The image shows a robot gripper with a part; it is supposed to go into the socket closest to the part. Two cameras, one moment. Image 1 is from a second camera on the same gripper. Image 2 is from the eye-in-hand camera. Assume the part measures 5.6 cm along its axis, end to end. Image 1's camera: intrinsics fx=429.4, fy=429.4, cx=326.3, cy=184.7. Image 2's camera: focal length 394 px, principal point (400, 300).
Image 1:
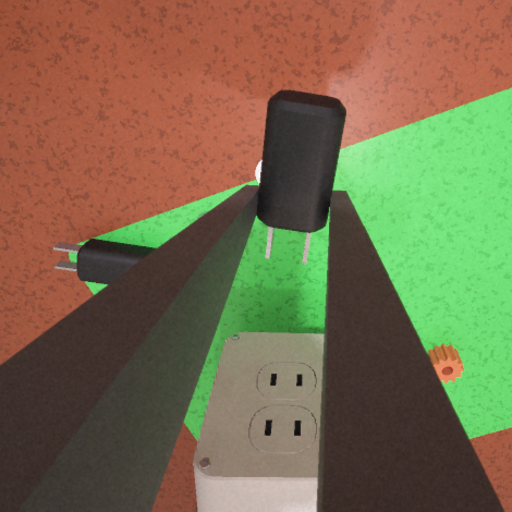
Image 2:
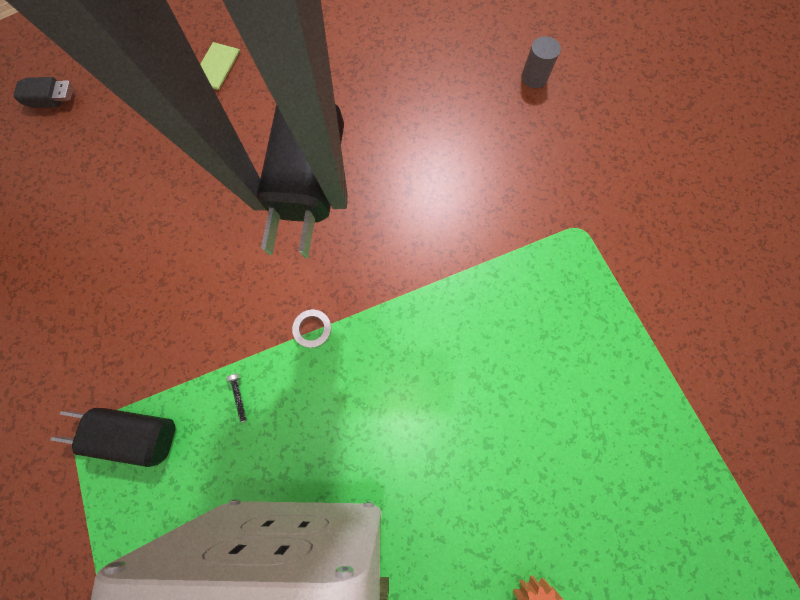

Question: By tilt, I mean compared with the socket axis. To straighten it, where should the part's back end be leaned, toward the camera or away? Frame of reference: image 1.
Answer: It should be leaned away from the camera.

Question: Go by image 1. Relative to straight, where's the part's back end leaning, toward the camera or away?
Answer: It's leaning toward the camera.

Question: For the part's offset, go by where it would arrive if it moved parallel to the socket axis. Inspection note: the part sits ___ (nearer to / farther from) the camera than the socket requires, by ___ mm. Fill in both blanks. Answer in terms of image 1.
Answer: Nearer to, 4 mm

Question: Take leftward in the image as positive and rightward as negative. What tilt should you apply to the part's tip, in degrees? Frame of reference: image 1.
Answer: -6°

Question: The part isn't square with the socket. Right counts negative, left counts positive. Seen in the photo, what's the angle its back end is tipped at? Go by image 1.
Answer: -6°
